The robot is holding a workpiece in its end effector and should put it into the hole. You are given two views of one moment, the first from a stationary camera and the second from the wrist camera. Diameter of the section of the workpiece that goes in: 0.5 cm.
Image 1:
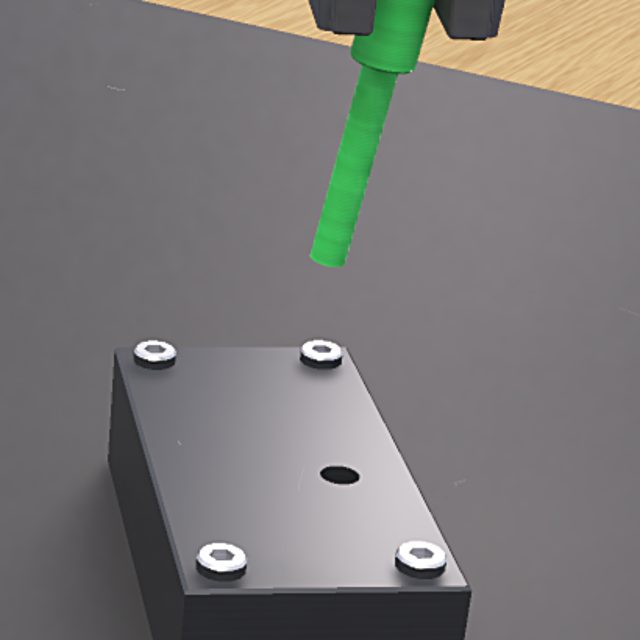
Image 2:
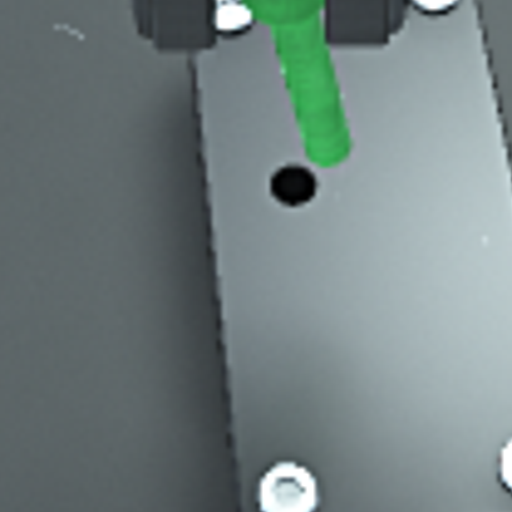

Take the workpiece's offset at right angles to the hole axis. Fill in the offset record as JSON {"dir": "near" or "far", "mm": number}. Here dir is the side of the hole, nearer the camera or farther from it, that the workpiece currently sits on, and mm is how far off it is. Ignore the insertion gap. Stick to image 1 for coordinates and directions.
{"dir": "far", "mm": 9.8}
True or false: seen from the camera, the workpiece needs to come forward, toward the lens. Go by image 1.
True
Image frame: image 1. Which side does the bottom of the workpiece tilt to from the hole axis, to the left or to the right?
Left
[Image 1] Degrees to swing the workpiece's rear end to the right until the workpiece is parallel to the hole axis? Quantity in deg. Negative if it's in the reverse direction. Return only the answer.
-8
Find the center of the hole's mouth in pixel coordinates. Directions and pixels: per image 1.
(340, 475)
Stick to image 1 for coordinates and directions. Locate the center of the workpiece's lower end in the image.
(327, 259)
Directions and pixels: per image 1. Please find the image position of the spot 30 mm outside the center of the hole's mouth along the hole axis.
(363, 277)
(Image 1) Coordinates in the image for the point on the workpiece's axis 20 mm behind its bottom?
(364, 124)
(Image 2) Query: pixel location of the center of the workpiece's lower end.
(328, 146)
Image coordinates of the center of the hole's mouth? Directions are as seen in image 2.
(293, 185)
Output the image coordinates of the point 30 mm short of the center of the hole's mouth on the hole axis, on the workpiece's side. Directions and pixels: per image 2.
(292, 52)
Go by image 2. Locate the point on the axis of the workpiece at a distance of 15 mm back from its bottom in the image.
(307, 69)
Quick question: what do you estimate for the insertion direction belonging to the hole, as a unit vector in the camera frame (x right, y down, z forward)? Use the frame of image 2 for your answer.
[0.01, 0.57, 0.82]
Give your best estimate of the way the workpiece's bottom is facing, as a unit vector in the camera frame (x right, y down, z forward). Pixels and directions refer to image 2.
[0.16, 0.58, 0.80]
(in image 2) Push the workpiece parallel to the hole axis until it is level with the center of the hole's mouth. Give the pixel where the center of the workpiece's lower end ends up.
(325, 264)
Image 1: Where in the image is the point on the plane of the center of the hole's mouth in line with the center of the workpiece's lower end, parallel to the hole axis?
(307, 440)
